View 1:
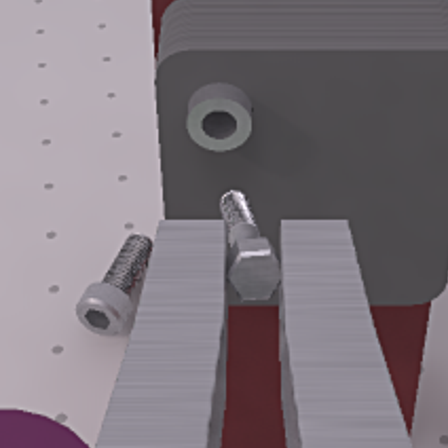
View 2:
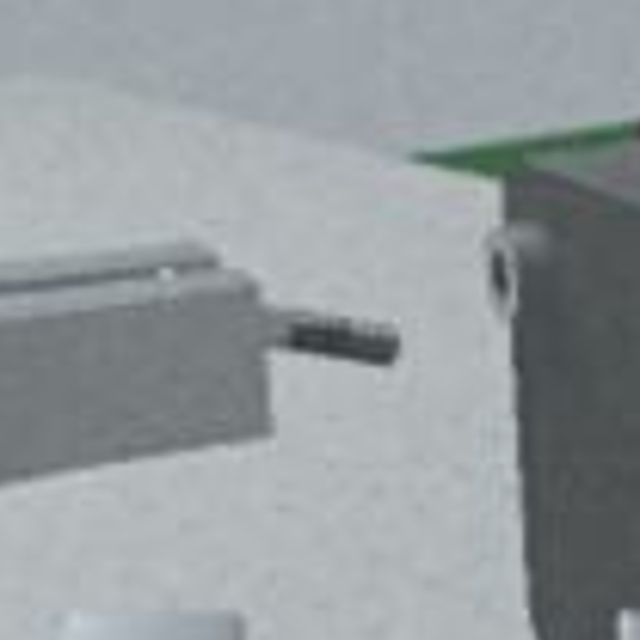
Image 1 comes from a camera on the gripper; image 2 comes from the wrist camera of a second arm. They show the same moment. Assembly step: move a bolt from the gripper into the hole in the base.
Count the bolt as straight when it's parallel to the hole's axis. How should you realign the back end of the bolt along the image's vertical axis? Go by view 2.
Tilt it down
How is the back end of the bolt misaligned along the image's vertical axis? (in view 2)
Tilted up
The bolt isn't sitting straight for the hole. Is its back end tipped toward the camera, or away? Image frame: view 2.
Toward
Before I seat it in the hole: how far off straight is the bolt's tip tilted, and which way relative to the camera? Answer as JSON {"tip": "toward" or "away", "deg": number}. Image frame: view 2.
{"tip": "away", "deg": 12}
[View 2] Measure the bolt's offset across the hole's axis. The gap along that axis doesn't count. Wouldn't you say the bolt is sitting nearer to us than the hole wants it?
Yes
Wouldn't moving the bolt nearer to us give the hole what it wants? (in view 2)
No
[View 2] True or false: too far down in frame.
True
